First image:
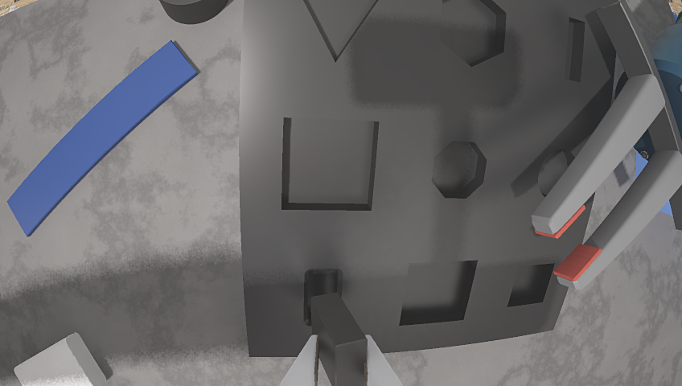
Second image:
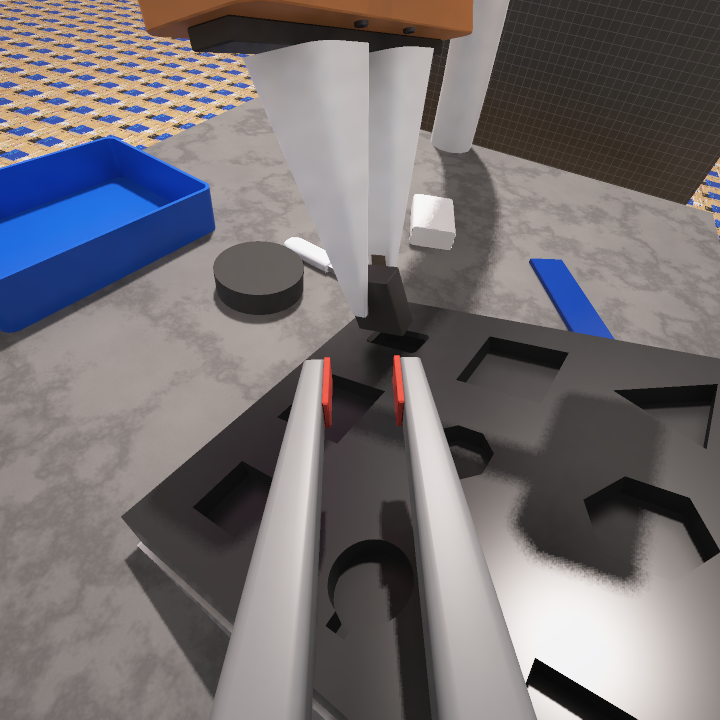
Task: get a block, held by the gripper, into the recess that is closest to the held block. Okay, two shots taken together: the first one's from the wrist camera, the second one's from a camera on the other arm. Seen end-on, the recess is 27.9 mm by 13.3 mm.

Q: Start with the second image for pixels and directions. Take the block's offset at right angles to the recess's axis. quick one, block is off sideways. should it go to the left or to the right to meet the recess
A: to the right
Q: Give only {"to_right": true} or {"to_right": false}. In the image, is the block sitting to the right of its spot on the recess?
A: {"to_right": false}
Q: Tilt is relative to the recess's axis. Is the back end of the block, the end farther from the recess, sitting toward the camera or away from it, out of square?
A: Toward the camera
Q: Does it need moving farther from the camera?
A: No.
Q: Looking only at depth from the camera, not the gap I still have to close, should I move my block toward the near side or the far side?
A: Toward the near side.
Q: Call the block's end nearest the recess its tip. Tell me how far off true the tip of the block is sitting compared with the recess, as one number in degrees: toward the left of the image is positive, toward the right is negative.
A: -7°
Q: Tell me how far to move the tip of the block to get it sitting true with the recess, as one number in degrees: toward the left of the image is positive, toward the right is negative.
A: 7°
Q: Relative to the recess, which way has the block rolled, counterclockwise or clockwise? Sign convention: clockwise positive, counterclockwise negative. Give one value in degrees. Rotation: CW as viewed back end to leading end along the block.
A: -4
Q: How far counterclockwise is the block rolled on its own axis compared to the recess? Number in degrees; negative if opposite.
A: 4
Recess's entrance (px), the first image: (322, 298)
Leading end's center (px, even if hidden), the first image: (324, 318)
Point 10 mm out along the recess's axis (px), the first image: (324, 311)
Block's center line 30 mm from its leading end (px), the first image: (347, 361)
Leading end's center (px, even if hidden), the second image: (385, 324)
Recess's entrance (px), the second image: (397, 338)
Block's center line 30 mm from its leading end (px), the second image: (370, 279)
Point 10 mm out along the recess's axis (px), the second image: (394, 322)
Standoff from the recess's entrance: 8 mm
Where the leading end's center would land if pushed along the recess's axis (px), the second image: (387, 336)
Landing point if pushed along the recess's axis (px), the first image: (323, 308)
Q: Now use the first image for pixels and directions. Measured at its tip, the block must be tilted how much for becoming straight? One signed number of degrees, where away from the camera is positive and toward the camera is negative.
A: +2°
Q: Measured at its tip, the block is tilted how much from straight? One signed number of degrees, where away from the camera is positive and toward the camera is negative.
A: -2°
